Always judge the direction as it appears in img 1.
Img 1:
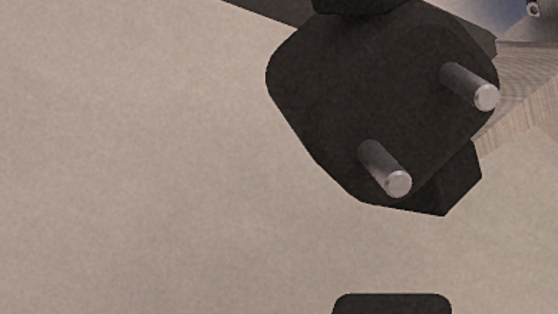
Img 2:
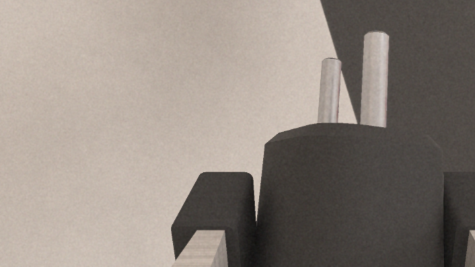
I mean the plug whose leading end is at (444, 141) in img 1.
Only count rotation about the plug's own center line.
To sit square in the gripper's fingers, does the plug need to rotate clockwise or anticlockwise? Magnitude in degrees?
Clockwise, 24 deg

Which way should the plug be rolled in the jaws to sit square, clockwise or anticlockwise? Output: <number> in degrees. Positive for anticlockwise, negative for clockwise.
-24
